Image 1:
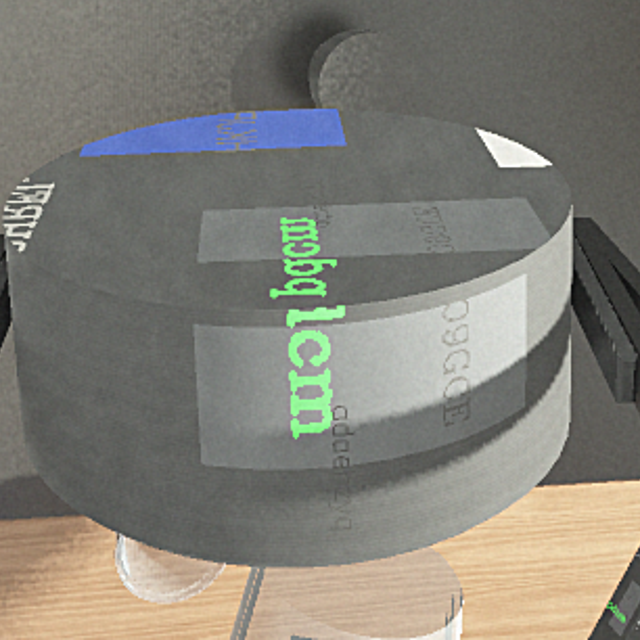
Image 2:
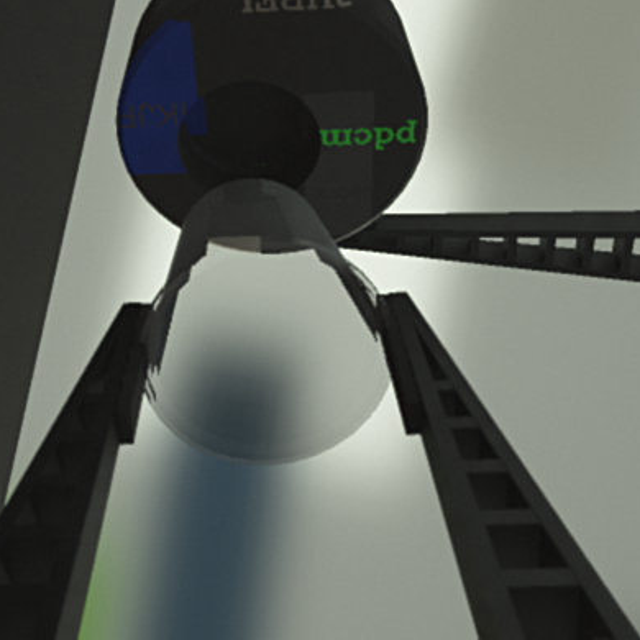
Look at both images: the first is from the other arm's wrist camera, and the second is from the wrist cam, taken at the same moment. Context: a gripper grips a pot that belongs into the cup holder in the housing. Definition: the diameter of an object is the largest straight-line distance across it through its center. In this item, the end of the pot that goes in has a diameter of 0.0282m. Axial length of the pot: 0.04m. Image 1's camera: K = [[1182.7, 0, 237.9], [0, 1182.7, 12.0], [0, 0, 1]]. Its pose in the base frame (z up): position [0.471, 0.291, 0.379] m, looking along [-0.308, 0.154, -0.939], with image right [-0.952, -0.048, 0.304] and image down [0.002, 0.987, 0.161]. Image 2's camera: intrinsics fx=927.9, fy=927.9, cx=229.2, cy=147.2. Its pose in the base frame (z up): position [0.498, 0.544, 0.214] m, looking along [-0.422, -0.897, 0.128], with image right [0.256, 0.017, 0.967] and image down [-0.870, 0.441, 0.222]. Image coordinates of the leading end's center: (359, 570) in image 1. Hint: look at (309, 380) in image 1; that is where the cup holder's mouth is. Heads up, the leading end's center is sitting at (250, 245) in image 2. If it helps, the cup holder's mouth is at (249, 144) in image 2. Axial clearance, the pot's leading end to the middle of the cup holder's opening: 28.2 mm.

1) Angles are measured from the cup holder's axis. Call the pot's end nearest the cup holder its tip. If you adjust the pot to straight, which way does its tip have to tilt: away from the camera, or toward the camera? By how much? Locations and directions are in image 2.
Toward the camera, 12 degrees
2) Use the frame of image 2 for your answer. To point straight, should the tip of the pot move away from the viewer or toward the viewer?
toward
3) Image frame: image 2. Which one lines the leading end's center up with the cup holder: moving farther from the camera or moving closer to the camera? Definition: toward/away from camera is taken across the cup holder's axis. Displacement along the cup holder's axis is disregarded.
closer
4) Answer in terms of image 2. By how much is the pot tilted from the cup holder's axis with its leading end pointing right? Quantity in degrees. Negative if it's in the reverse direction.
-4
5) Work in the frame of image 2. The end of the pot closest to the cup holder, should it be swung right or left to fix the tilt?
It should be swung right.
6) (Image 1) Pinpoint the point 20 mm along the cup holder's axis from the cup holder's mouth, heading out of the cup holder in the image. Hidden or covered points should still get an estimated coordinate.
(314, 517)
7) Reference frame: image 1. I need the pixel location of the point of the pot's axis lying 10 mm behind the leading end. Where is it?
(346, 637)
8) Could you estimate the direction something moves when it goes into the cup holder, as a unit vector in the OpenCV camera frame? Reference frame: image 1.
[-0.05, -0.98, -0.20]
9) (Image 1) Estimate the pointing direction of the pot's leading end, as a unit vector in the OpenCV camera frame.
[0.16, -0.98, -0.12]
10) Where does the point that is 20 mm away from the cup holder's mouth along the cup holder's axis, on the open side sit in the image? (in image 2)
(248, 197)
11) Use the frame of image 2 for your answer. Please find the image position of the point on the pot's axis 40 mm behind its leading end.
(267, 358)
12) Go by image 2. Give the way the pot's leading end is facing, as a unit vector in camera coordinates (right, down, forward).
[-0.04, -0.34, 0.94]
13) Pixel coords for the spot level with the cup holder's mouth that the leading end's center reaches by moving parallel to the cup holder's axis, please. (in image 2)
(251, 167)
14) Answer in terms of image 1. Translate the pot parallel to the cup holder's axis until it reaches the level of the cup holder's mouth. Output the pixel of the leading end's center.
(353, 379)
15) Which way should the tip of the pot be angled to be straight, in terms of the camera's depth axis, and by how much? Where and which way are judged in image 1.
Toward the camera, 5°
